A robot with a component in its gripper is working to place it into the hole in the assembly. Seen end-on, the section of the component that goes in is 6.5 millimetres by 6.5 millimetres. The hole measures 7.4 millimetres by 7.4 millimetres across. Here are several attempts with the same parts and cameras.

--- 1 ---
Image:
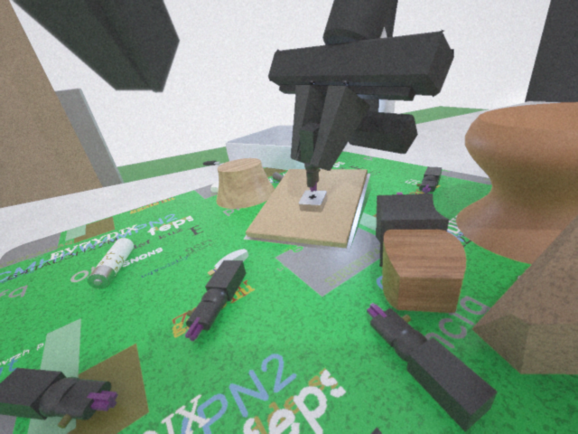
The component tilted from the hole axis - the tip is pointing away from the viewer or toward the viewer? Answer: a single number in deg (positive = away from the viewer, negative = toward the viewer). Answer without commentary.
+2.8
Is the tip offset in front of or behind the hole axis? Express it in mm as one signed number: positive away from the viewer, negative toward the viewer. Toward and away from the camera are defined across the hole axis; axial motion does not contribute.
+4.1
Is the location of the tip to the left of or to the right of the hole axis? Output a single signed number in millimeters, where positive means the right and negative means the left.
+1.7
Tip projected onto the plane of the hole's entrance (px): [314, 194]
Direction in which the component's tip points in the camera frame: [0.07, 0.75, 0.66]

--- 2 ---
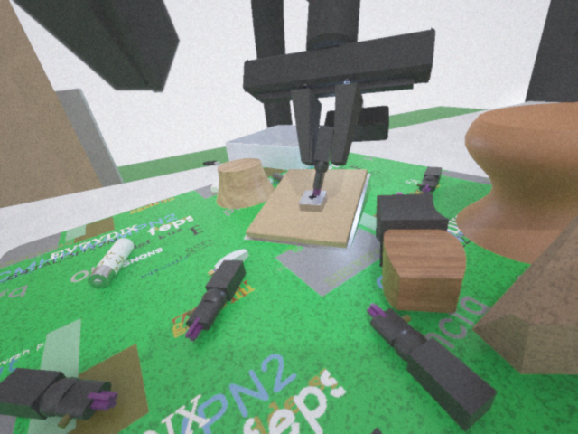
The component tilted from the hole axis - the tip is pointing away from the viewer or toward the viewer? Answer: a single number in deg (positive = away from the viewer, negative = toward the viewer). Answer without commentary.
-17.2
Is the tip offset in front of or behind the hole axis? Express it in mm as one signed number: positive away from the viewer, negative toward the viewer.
-1.5
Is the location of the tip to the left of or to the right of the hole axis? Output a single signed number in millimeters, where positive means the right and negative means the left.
+3.3
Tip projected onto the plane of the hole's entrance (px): [316, 197]
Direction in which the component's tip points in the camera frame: [-0.16, 0.92, 0.36]

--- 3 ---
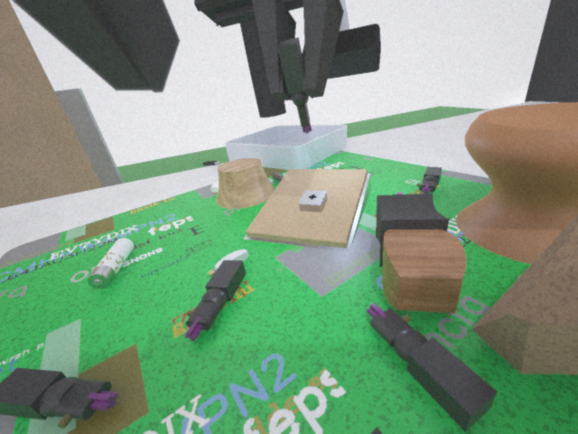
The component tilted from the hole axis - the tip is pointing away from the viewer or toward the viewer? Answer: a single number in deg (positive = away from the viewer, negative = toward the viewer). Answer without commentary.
+4.7
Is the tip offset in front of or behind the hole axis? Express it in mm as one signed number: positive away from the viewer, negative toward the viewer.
-2.1
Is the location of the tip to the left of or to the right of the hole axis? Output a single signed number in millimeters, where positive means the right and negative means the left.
+5.4
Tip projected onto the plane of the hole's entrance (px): [318, 197]
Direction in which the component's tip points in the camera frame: [0.23, 0.71, 0.67]

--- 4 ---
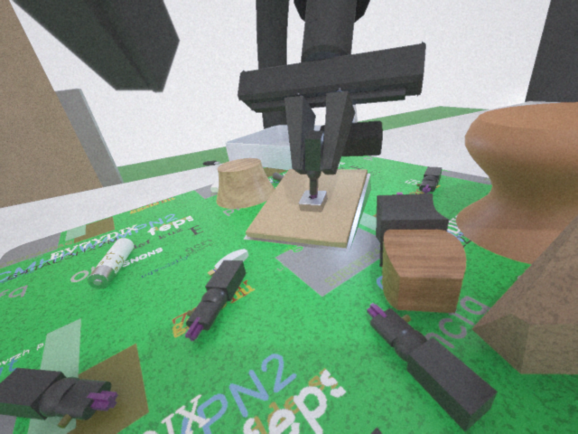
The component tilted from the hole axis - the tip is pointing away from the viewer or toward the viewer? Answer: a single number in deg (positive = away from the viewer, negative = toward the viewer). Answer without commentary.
+3.6
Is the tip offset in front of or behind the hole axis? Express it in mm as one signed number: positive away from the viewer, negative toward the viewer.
-1.4
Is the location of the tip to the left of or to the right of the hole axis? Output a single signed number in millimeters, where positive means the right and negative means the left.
+1.0
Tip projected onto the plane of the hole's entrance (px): [313, 197]
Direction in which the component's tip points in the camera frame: [0.03, 0.75, 0.67]

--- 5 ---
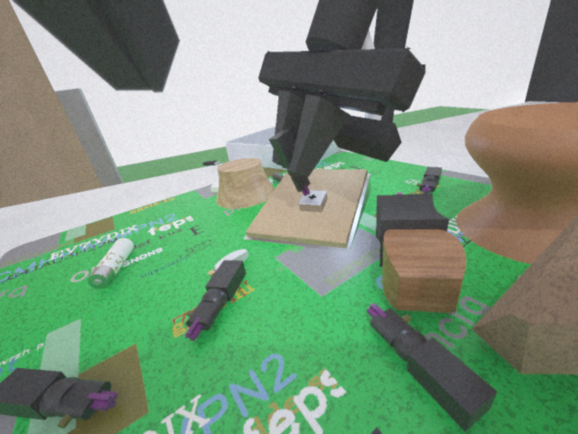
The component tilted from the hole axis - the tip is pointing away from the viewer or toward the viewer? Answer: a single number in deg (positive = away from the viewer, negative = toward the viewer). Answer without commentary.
-5.6
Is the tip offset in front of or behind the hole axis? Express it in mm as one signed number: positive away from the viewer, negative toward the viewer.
+2.0
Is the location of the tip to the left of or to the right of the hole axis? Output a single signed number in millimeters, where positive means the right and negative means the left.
-4.3
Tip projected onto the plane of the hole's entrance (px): [307, 196]
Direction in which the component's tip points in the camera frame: [0.40, 0.76, 0.51]

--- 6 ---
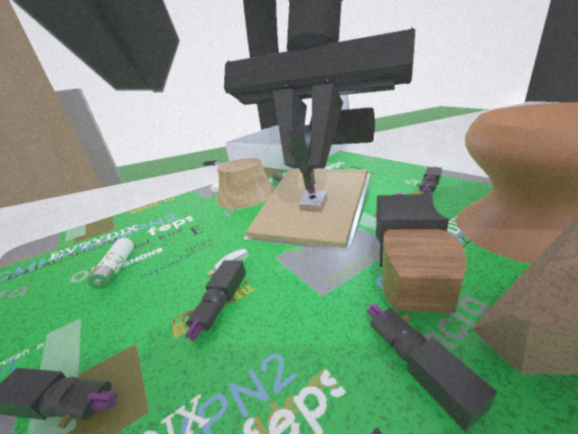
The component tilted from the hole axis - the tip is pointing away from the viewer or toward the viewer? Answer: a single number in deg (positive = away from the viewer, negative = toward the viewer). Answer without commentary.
0.0
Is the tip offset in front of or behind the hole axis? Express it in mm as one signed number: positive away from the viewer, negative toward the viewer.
0.0
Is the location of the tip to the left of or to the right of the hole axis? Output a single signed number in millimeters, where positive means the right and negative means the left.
0.0
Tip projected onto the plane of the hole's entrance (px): [312, 196]
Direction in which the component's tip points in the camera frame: [0.19, 0.77, 0.61]

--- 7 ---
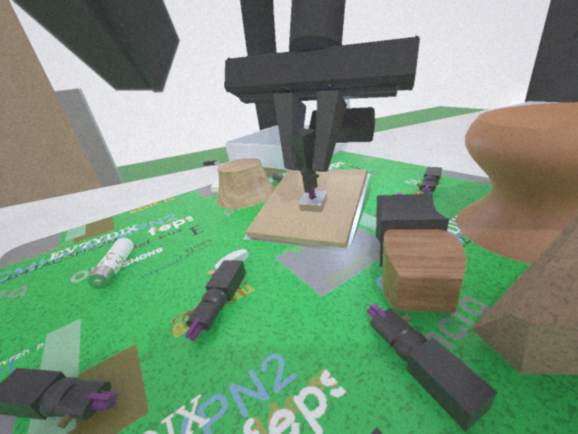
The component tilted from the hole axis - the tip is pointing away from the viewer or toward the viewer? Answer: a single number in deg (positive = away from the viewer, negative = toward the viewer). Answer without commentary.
-1.5
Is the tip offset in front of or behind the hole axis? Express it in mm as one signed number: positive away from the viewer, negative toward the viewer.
+1.7
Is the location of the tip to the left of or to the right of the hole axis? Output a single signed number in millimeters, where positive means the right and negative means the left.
-0.1
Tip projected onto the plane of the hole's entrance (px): [312, 195]
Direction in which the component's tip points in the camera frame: [0.16, 0.79, 0.60]

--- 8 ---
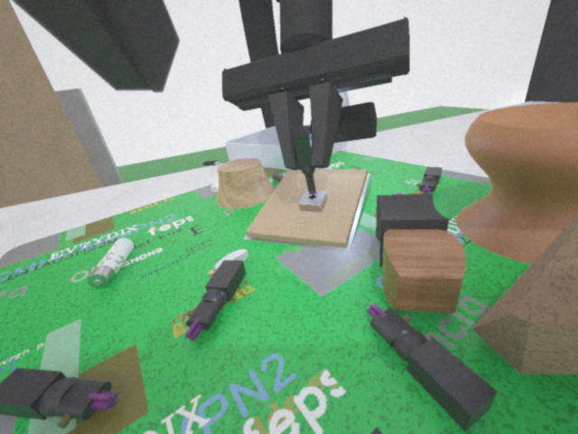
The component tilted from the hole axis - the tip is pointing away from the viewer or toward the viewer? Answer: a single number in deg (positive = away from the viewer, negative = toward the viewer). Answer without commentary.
0.0
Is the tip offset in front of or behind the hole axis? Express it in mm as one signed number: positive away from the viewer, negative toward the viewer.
-1.1
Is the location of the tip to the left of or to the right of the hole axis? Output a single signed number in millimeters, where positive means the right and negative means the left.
+0.8
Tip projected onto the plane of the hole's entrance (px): [313, 197]
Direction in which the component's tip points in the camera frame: [0.19, 0.77, 0.61]
